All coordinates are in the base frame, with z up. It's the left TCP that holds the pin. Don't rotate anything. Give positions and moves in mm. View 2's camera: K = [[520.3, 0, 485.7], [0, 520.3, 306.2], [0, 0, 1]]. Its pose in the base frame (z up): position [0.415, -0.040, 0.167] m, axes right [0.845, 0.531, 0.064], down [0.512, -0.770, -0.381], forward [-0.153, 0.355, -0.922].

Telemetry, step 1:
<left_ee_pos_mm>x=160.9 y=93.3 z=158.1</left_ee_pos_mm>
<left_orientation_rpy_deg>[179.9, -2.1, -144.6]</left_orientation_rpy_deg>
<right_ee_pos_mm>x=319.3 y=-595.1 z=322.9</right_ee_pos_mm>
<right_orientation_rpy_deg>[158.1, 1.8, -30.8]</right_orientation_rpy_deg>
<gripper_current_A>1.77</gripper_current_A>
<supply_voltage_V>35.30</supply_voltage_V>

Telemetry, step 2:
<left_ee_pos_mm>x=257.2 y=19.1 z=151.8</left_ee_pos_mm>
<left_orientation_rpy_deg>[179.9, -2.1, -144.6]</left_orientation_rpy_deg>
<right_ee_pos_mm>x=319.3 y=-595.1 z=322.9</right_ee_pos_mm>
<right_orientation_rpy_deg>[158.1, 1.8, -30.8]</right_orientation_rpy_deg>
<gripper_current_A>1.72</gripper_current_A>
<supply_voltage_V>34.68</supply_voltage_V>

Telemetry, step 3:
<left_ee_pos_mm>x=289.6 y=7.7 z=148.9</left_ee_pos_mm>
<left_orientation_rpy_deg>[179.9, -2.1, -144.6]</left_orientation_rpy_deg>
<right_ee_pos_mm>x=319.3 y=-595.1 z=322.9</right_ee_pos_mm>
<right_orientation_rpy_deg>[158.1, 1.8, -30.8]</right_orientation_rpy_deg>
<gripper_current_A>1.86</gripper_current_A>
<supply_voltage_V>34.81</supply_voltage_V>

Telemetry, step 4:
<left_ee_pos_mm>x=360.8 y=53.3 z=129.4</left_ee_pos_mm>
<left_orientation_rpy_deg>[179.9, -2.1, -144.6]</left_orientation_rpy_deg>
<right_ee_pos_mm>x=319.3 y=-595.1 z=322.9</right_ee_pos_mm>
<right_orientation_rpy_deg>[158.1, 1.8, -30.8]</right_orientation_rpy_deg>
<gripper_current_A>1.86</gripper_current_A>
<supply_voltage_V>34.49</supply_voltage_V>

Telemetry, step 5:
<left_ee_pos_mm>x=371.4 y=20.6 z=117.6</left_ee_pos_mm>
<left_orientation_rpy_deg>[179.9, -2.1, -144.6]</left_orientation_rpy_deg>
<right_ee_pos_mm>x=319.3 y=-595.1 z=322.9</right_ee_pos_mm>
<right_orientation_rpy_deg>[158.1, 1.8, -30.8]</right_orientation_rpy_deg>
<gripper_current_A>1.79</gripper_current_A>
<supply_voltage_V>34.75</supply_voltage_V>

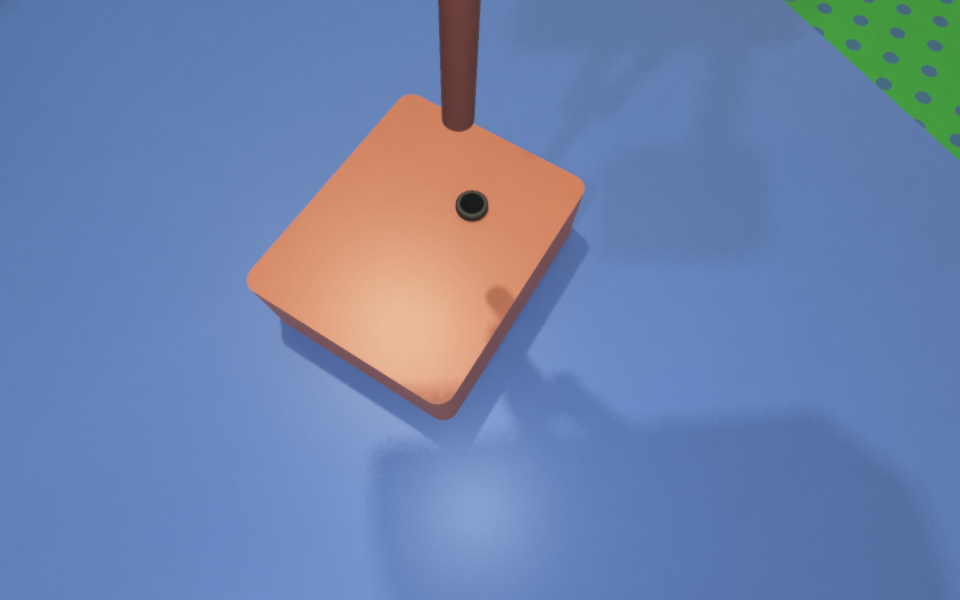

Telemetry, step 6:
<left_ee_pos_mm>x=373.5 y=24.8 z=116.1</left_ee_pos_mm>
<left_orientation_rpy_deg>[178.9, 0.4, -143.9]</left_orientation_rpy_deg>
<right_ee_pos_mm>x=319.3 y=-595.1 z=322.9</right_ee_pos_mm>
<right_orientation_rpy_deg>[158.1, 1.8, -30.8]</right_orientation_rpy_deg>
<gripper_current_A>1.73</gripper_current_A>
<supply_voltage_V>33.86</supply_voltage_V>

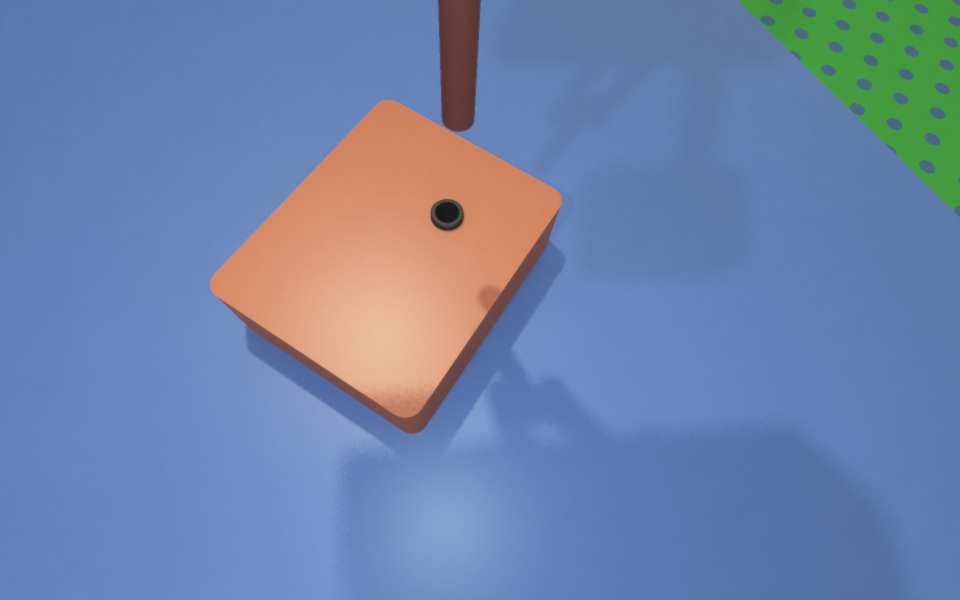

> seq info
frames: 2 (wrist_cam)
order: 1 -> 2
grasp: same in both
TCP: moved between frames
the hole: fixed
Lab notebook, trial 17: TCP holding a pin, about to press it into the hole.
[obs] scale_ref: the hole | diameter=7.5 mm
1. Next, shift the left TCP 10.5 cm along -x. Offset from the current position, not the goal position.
x=-105.0 y=0.0 z=0.0
